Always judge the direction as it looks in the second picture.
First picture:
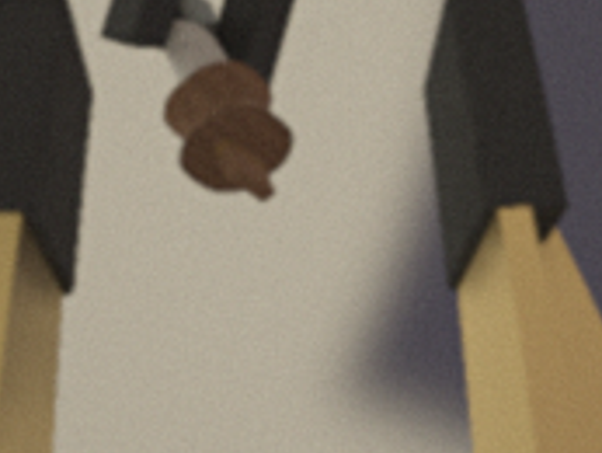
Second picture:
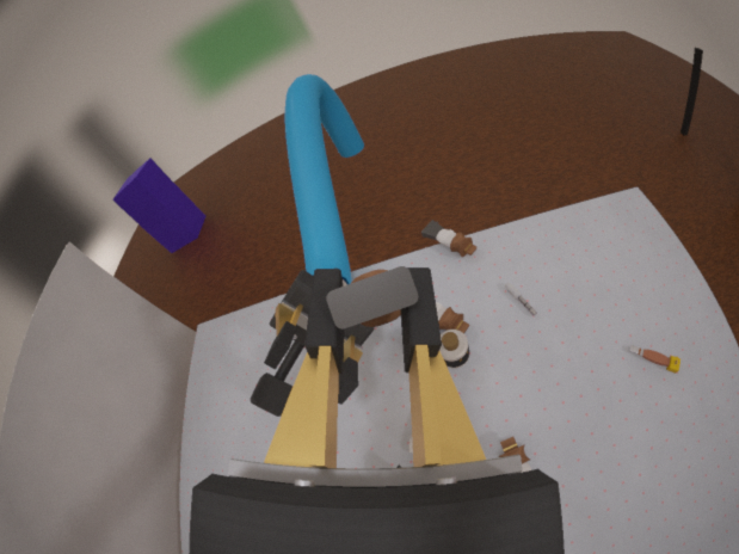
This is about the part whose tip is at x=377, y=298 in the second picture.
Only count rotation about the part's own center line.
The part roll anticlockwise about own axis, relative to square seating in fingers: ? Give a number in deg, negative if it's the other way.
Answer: 19
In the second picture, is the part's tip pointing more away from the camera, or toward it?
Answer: Away
